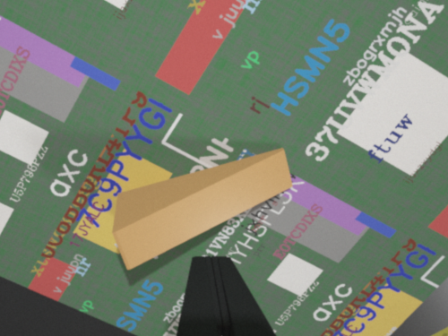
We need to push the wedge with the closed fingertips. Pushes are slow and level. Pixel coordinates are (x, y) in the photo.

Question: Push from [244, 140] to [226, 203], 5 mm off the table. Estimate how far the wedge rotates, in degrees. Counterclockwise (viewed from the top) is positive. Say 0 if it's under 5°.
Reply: -32
